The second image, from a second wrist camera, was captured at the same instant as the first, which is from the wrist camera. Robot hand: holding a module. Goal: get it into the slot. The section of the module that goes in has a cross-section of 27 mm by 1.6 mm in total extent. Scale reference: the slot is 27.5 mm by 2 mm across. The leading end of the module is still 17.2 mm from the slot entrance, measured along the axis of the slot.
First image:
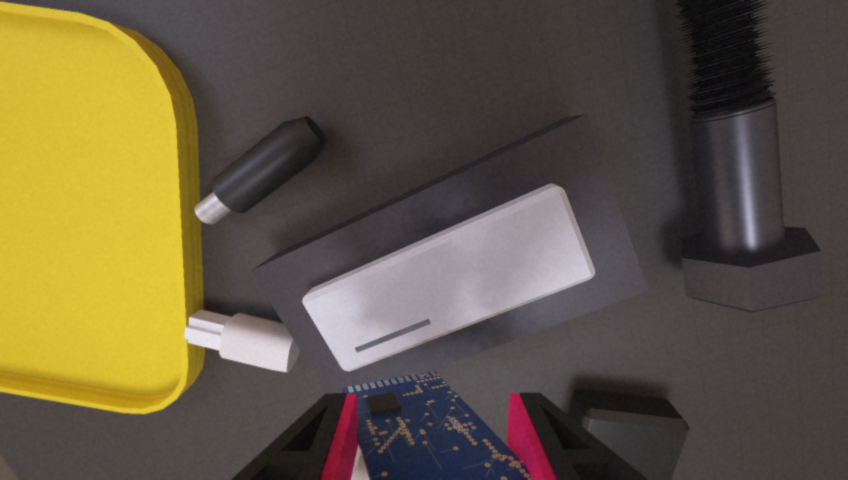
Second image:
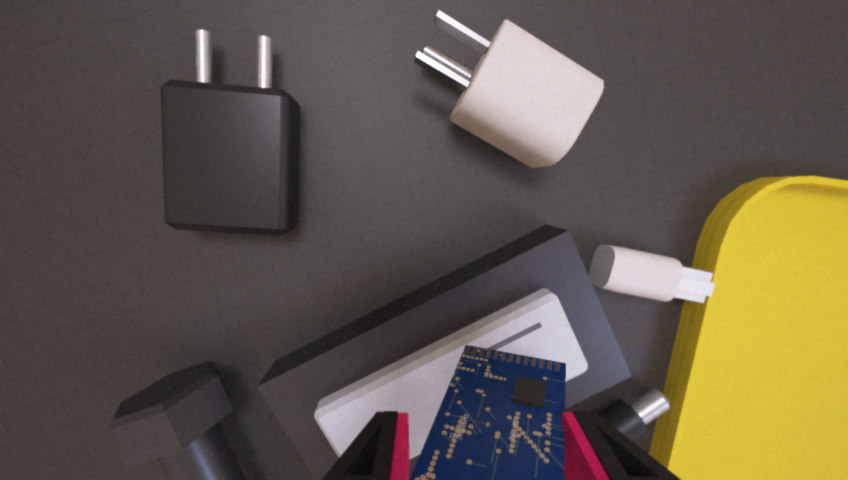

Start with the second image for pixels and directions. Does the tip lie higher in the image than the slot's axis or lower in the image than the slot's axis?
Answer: higher
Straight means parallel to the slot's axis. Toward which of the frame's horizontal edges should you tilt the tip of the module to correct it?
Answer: Toward the bottom edge
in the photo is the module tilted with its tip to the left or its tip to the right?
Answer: right
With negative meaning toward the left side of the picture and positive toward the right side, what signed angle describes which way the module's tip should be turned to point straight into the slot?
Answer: -24°
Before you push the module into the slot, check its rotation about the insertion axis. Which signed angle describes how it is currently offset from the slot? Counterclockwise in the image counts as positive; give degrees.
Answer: -26°
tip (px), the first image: (390, 381)
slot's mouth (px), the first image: (392, 336)
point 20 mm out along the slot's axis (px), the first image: (380, 374)
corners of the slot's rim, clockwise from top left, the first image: (354, 347), (428, 318), (431, 323), (357, 352)
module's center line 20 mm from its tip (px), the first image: (412, 416)
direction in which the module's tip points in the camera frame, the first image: [-0.35, -0.06, 0.94]
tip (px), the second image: (513, 355)
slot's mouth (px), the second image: (503, 343)
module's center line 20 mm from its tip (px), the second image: (501, 409)
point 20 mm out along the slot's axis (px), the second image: (523, 374)
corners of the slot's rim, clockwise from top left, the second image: (464, 359), (539, 321), (542, 326), (466, 364)
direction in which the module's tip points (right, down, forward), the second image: [0.35, -0.35, 0.87]
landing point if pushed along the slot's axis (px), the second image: (497, 331)
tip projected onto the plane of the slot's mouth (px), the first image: (398, 347)
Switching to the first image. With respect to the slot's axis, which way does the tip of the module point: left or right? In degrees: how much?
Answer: 20° left
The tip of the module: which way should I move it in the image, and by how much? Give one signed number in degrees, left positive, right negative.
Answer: -20°
